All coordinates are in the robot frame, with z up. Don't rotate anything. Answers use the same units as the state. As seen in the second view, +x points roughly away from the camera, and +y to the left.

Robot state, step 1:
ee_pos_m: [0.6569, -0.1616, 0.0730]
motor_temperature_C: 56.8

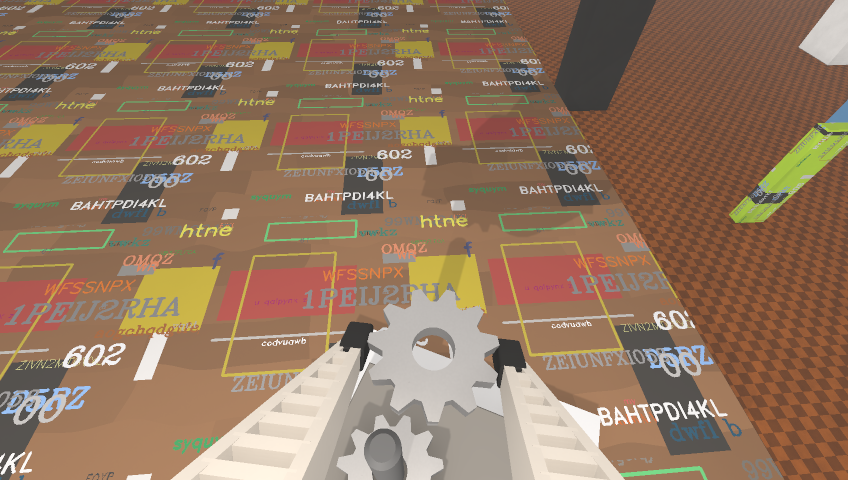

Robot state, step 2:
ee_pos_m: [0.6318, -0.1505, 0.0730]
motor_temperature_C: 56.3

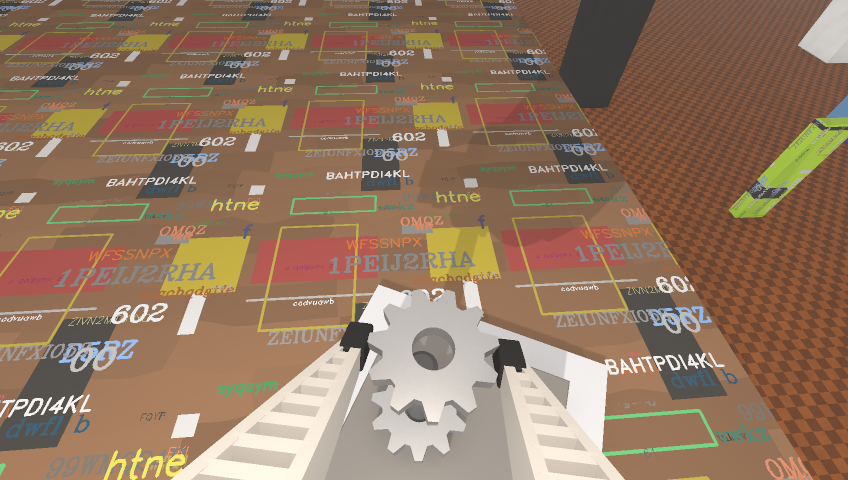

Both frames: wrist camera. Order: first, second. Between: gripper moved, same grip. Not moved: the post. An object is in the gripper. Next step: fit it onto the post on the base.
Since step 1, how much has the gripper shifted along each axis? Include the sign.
[-0.0251, 0.0111, 0.0000]
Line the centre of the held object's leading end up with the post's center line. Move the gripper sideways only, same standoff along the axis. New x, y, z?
[0.6296, -0.1470, 0.0730]
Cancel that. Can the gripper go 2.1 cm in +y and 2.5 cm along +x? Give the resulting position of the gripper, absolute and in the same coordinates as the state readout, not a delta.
[0.6568, -0.1295, 0.0730]
